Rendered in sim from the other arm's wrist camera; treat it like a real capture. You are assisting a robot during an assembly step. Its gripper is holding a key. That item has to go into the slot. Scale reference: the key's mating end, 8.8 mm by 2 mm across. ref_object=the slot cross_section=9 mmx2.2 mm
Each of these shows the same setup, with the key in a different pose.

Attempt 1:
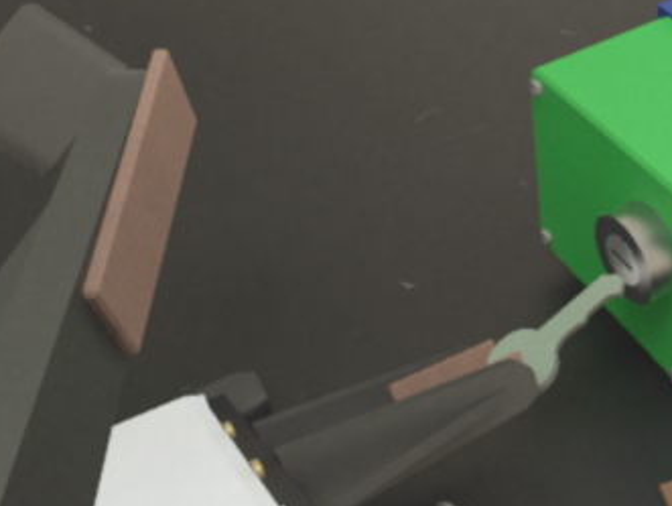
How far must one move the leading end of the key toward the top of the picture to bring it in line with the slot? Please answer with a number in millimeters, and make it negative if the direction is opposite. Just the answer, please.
4.4
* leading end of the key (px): [621, 279]
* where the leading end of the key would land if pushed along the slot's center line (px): [622, 278]
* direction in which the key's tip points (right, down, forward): [0.76, -0.64, 0.12]
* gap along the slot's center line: 0.5 mm

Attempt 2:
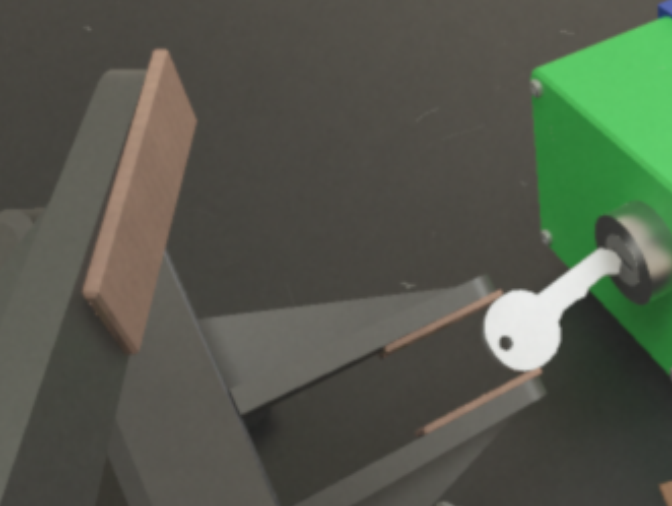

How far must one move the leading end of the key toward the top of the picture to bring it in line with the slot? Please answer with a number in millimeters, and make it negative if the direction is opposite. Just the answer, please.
-1.4
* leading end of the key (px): [616, 257]
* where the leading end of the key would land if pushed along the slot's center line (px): [623, 253]
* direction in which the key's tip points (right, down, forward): [0.72, -0.47, 0.51]
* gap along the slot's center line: 2.4 mm

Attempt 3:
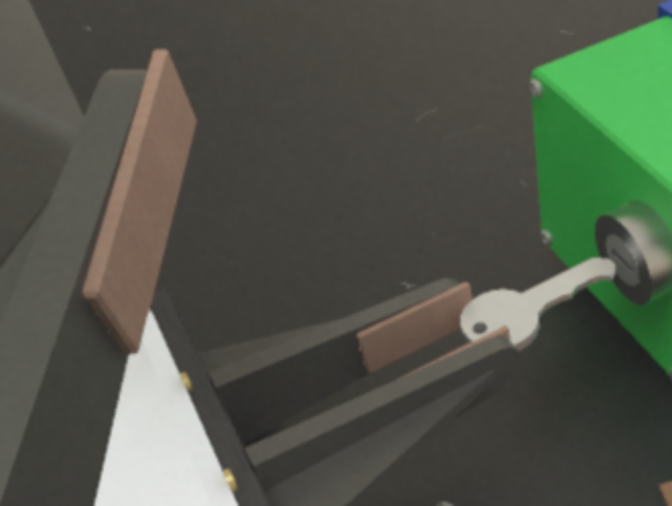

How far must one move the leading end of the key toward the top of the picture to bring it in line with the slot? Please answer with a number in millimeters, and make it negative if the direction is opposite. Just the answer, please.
0.1
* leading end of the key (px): [612, 265]
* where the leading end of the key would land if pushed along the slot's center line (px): [622, 260]
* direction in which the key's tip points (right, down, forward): [0.85, -0.37, 0.38]
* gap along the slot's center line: 3.2 mm

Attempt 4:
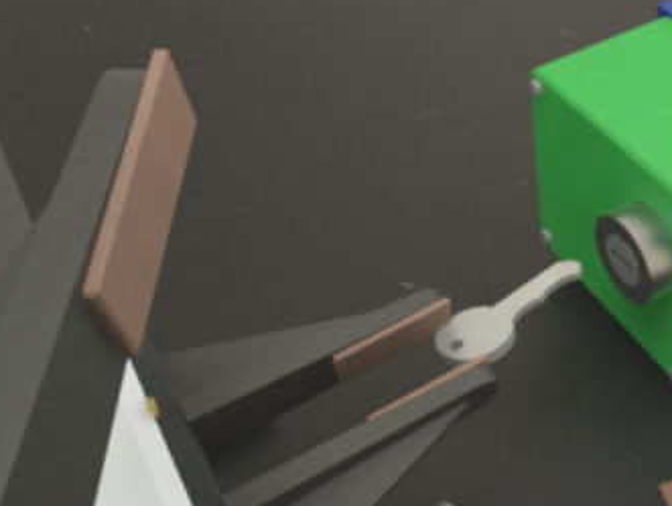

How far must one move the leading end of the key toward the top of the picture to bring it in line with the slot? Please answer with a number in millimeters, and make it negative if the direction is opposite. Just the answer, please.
-4.0
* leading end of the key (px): [577, 265]
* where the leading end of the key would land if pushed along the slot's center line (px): [614, 247]
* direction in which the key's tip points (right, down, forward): [0.75, -0.45, 0.48]
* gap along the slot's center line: 11.7 mm
